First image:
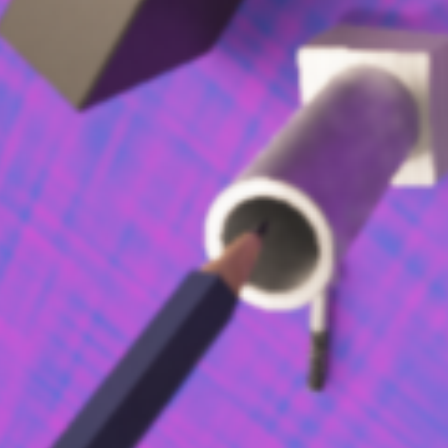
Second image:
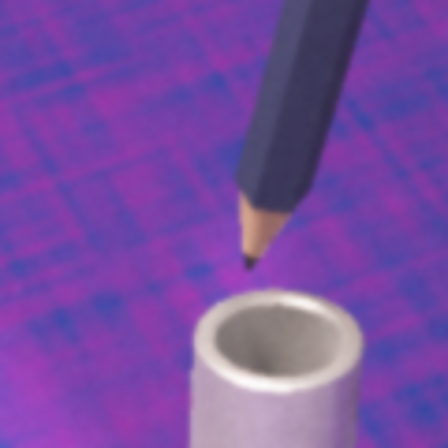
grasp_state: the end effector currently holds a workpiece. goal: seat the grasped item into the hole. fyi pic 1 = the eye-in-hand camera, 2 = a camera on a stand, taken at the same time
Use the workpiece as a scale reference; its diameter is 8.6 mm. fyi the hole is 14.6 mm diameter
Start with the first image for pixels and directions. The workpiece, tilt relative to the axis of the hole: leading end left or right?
Right

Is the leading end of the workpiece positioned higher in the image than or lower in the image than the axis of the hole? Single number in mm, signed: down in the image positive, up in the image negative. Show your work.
Leading end at (266, 223), hole at (270, 246)
Gap along the axis ≈ 6.3 mm
Pushed straight in, it lands at (277, 208)
Its miss has a component of 38.5 px up in the image
Scale that way ≈ 6.92 px/mm
Offset = 38.5 / 6.92 = 5.6 mm
Answer: -5.6

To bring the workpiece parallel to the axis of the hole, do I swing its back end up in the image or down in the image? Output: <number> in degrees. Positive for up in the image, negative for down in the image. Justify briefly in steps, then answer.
Leading end at (266, 223)
30 mm back along its center line: (162, 359)
If it were straight, that would be at (202, 304)
The difference has a component of 64.9 px down in the image
At about 7.59 px/mm, that's 64.9 / 7.59 = 8.6 mm
Its back end leans asin(8.6 / 30) = 17° that way, so its leading end points up in the image
Answer: 17
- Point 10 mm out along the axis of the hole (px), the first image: (251, 271)
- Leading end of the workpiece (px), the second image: (248, 268)
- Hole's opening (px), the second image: (279, 336)
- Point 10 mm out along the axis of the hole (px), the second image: (284, 263)
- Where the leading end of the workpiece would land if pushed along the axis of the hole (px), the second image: (245, 313)

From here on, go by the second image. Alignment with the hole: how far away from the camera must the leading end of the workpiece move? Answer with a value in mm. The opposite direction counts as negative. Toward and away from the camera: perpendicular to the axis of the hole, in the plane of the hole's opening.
-4.2

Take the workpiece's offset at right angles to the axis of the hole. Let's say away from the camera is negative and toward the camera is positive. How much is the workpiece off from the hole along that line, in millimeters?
-4.2 mm
